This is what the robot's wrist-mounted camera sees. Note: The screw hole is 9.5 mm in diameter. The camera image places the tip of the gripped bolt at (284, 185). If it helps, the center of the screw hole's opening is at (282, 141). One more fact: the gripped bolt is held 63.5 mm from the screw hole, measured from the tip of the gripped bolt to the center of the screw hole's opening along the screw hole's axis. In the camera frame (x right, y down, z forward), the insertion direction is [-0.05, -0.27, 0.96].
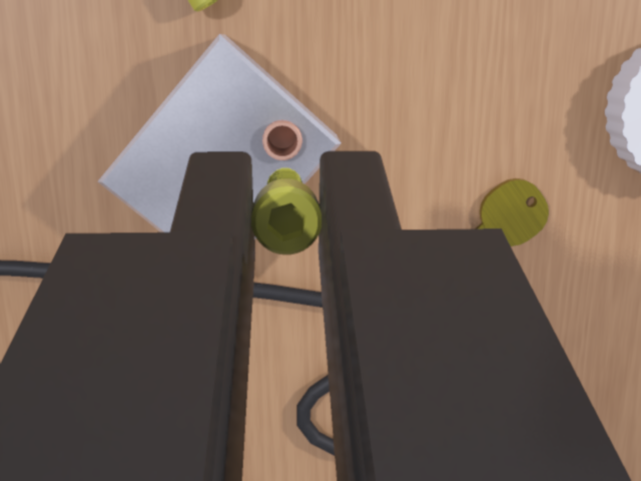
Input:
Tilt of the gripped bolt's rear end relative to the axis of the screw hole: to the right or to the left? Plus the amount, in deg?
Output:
Right, 1 deg
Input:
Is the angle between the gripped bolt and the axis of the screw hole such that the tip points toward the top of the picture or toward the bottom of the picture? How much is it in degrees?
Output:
0 deg
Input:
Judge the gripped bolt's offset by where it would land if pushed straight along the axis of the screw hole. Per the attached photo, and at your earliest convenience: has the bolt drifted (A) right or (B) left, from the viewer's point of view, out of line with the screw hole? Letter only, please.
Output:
A
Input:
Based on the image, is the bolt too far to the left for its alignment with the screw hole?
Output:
No
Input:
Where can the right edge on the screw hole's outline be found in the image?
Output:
(297, 140)
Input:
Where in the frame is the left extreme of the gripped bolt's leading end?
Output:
(267, 185)
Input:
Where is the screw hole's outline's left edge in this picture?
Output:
(266, 141)
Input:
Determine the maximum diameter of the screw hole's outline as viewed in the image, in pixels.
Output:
31 px
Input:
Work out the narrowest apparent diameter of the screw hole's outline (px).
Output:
31 px
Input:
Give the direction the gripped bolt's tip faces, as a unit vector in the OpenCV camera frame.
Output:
[-0.06, -0.28, 0.96]
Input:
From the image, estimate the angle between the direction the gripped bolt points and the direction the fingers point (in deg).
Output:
16 deg
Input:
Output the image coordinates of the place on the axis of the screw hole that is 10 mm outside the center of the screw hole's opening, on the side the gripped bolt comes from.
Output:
(282, 145)
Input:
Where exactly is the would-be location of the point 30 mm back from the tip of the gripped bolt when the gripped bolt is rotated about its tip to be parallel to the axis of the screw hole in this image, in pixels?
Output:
(285, 219)
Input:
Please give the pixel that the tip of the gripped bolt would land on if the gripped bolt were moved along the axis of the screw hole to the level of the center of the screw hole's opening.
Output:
(284, 144)
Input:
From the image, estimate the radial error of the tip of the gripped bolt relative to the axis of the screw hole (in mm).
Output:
1.2 mm
